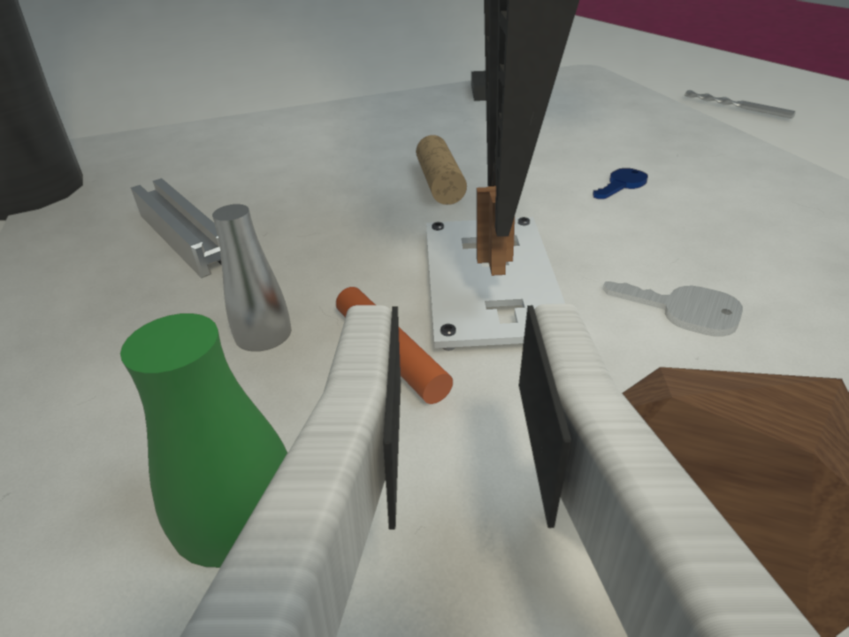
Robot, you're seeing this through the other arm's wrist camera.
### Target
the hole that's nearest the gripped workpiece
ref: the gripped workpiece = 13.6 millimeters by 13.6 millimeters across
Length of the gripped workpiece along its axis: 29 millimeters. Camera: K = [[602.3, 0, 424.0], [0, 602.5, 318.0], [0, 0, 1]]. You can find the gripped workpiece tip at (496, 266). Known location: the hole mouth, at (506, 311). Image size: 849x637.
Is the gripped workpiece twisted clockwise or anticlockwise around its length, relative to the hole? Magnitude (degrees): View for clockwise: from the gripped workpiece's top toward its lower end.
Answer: 0 degrees
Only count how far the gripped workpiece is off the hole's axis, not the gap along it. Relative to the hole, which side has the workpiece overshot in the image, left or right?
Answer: Left
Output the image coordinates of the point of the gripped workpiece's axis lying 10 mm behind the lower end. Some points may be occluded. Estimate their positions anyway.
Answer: (496, 242)
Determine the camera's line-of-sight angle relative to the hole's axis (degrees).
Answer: 53 degrees
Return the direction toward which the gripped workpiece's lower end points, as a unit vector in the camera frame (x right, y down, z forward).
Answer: [0.05, 0.82, 0.58]
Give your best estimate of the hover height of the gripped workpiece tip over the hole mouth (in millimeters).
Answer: 21 mm
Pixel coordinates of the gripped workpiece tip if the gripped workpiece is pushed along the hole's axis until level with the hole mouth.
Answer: (494, 311)
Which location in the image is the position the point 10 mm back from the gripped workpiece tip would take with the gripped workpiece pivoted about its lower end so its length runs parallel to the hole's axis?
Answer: (496, 242)
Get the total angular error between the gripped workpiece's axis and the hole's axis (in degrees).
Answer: 2 degrees
